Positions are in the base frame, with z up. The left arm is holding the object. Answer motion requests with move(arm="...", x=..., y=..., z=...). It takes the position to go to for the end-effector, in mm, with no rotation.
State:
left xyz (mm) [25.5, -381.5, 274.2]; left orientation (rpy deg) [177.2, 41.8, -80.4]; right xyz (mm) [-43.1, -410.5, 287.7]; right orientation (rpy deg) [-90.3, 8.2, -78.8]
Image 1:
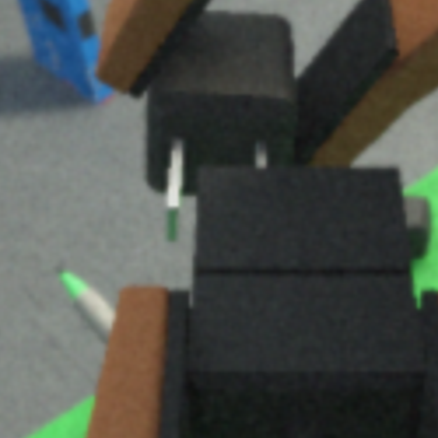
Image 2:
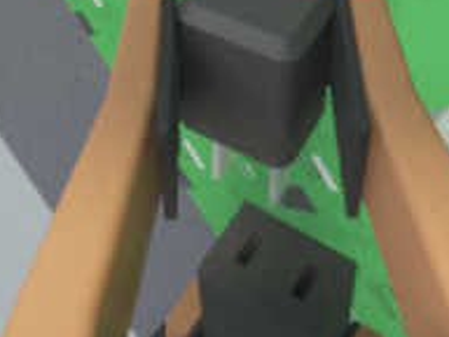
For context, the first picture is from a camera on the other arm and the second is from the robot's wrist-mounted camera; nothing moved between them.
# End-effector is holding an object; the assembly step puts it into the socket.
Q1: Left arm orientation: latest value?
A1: [177.2, 41.8, -80.4]

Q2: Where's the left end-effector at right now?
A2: [25.5, -381.5, 274.2]

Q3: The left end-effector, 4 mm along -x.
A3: move(arm="left", x=21.5, y=-381.5, z=274.2)
